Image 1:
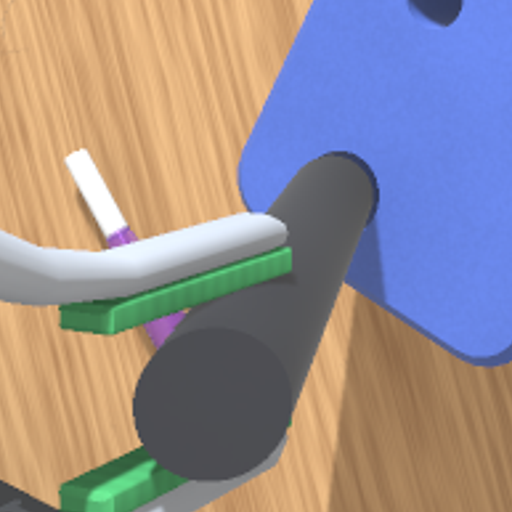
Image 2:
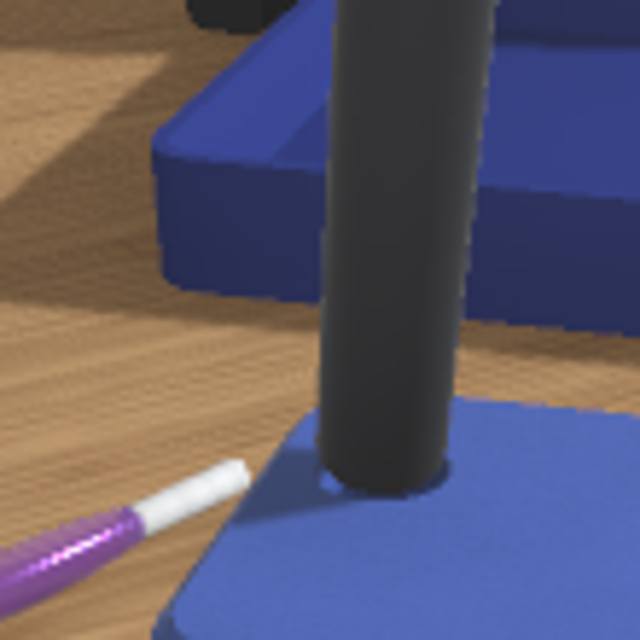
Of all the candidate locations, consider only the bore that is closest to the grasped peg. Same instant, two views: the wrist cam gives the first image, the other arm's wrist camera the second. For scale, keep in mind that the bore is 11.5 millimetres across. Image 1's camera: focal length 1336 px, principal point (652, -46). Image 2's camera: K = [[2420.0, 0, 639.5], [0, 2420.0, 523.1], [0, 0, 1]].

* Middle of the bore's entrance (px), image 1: (340, 193)
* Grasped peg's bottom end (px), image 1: (330, 197)
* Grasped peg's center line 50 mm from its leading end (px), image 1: (276, 292)
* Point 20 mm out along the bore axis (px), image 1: (255, 221)
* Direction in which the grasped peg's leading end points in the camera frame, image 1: [-0.14, 0.00, 0.99]
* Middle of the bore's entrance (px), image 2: (383, 468)
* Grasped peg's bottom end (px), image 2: (381, 443)
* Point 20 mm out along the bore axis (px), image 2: (375, 247)
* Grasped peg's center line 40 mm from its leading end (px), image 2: (408, 86)
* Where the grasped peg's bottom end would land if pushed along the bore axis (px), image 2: (382, 468)
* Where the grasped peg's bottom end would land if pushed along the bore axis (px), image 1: (340, 194)

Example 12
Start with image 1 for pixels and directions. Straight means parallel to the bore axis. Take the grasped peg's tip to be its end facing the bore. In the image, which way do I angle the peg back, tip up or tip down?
Tip down

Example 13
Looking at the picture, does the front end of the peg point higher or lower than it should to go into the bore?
higher

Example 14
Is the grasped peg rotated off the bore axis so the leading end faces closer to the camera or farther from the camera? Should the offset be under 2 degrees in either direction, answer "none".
Farther

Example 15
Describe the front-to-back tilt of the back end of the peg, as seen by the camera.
Leaning toward the camera

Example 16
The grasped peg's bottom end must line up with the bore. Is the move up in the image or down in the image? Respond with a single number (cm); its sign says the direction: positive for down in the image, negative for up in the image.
0.00

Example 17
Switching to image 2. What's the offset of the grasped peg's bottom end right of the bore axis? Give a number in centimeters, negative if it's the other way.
-0.01
